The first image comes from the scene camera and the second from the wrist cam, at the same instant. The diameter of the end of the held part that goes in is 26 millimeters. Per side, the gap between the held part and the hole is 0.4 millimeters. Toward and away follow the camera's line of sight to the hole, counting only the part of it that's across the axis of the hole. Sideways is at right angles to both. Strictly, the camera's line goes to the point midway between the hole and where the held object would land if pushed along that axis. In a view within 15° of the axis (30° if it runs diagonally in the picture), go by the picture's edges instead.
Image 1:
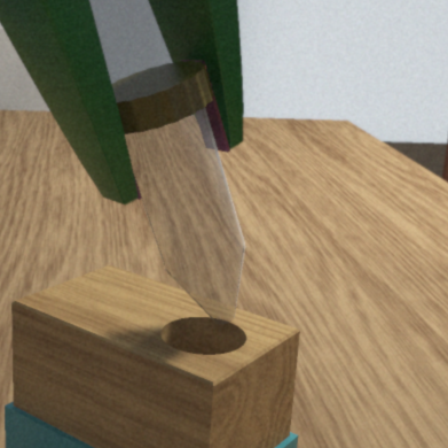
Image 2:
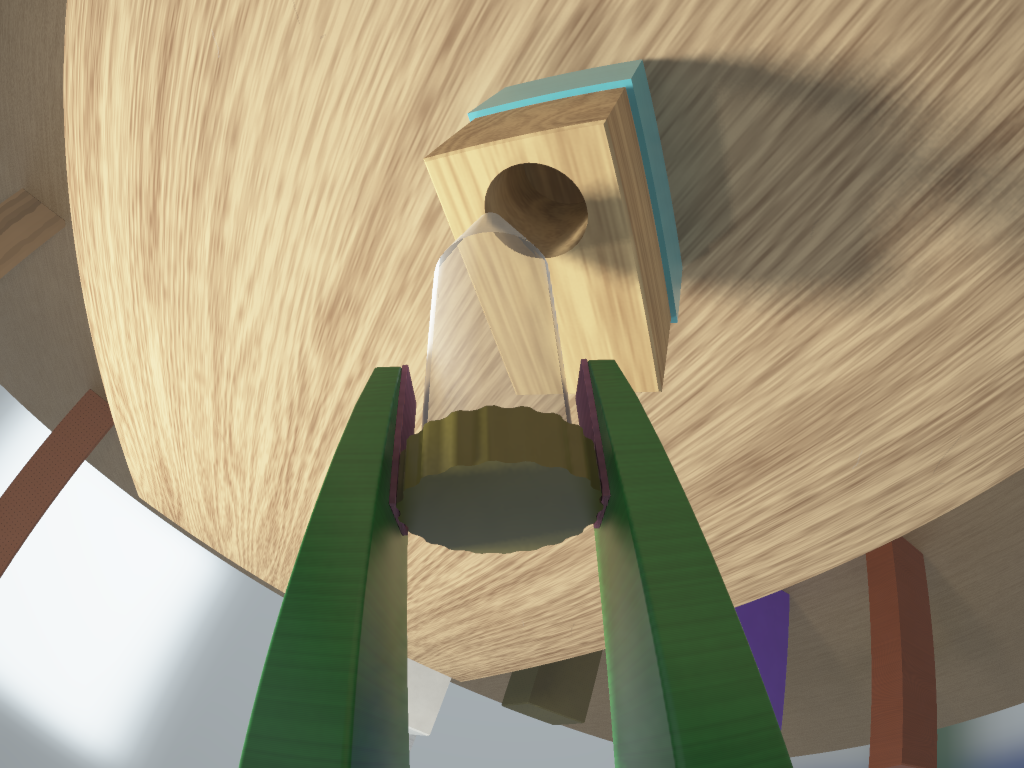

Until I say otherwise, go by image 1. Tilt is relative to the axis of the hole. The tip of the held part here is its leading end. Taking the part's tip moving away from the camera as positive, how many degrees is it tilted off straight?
7.7°
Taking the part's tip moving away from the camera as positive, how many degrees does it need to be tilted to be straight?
-7.7°
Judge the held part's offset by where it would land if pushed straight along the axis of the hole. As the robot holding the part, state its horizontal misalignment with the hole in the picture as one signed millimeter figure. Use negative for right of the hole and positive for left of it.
-6.3 mm
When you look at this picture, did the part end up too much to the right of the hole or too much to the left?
right
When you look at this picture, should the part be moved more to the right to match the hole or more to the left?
left
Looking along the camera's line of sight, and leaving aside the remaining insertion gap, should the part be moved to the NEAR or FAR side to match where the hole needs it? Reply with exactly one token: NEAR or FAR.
NEAR
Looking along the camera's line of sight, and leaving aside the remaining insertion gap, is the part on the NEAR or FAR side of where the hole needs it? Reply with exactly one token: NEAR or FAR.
FAR
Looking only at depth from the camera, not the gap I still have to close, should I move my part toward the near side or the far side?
Toward the near side.
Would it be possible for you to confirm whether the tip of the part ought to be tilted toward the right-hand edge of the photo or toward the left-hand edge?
It ought to be tilted toward the left-hand edge.
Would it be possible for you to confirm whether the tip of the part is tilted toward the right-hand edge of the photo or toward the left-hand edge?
It is tilted toward the right-hand edge.
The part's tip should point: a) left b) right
a
